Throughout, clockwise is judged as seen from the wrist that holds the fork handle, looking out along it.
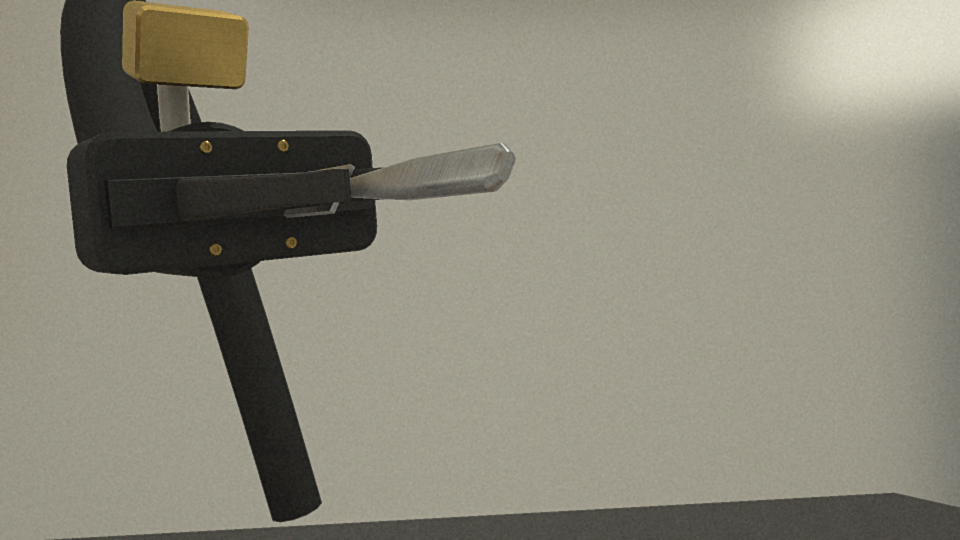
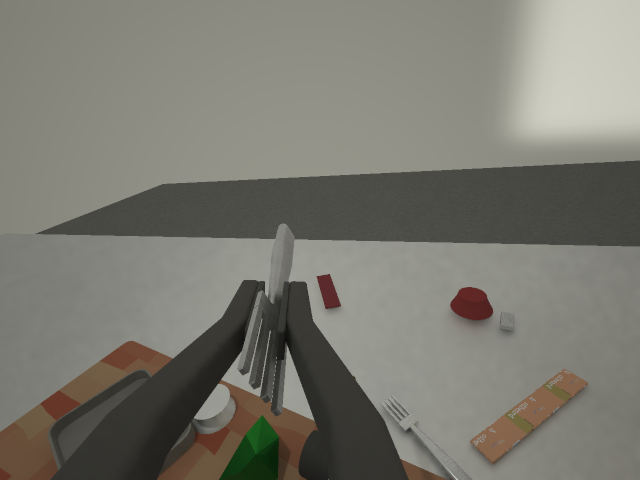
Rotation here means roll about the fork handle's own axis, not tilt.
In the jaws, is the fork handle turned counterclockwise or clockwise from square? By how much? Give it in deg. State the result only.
31.6° counterclockwise
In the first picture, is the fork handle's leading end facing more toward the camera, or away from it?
Toward
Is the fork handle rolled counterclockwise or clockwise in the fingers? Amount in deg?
31.6° counterclockwise
